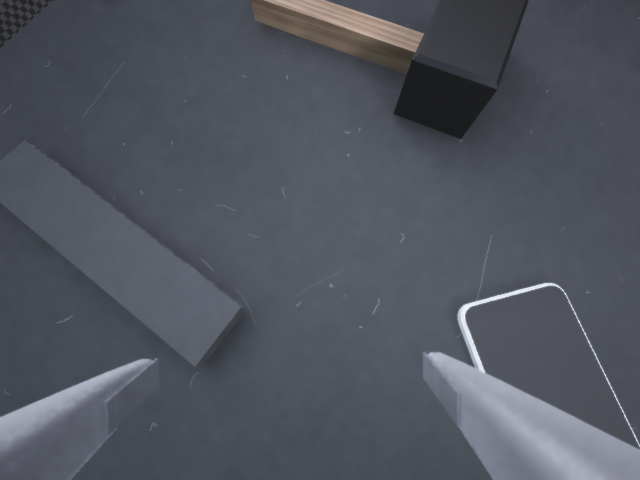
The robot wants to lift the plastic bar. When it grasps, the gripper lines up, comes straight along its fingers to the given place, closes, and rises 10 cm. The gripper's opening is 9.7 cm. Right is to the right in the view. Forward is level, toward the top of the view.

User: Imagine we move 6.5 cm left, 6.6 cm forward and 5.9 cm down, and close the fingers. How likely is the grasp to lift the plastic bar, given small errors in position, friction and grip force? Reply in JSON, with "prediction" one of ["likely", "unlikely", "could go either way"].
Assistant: {"prediction": "unlikely"}
